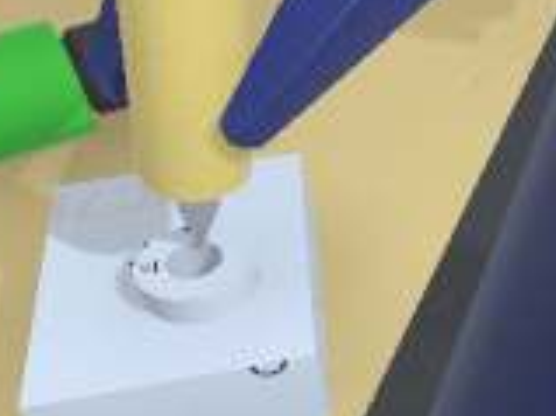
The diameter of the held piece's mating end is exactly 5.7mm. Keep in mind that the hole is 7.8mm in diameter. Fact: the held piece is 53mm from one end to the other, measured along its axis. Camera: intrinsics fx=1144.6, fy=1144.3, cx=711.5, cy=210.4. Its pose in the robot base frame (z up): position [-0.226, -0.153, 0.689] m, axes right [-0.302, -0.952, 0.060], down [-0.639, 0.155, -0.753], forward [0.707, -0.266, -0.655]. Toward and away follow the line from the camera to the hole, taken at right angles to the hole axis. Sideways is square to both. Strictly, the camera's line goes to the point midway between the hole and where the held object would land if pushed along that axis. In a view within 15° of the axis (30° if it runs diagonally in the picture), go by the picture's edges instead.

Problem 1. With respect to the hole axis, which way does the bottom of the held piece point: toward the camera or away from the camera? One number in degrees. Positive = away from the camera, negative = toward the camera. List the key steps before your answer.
Bottom at [201, 243]
30 mm back along its center line: [189, 86]
If it were straight, that would be at [146, 71]
The difference has a component of 19.3 px toward the camera
At about 4.33 px/mm, that's 19.3 / 4.33 = 4.5 mm
Its rear end leans asin(4.5 / 30) = 9° that way, so its bottom points away from the camera
Answer: 9
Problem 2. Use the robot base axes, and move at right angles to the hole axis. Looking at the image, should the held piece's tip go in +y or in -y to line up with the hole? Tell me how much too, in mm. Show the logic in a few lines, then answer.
Move right ≈ -1.5 mm, along [0.20, -0.98, 0.00]
Move away from the camera ≈ -2.7 mm, along [0.98, 0.20, 0.00]
y: -1.5 × -0.98 + -2.7 × 0.2 = 0.9 mm
Answer: +y, 0.9 mm
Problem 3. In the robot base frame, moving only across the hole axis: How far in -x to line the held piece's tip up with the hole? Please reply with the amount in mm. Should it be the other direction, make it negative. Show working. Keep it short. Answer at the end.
Move right ≈ -1.5 mm, along [0.20, -0.98, 0.00]
Move away from the camera ≈ -2.7 mm, along [0.98, 0.20, 0.00]
x: -1.5 × 0.2 + -2.7 × 0.98 = -2.9 mm
Answer: 2.9
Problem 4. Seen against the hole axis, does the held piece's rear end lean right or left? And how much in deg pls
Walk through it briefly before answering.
Bottom at [201, 243]
30 mm back along its center line: [189, 86]
If it were straight, that would be at [146, 71]
The difference has a component of 36.4 px right
At about 8.53 px/mm, that's 36.4 / 8.53 = 4.3 mm
Its rear end leans asin(4.3 / 30) = 8° that way, so its bottom points left
Answer: Right, 8°
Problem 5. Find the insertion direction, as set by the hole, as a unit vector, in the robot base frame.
[0.00, 0.00, -1.00]
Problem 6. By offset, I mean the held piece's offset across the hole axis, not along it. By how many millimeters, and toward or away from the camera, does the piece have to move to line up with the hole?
2.7 mm toward the camera.
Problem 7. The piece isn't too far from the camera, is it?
Yes, it is.
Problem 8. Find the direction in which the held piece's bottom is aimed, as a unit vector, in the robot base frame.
[0.12, 0.17, -0.98]
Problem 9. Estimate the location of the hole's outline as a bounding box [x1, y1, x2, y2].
[164, 241, 222, 278]
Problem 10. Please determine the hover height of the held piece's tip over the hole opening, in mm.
0.2 mm
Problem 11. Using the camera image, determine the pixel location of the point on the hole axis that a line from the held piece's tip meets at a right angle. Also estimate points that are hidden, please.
[193, 258]
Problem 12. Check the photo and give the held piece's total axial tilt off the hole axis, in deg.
12°
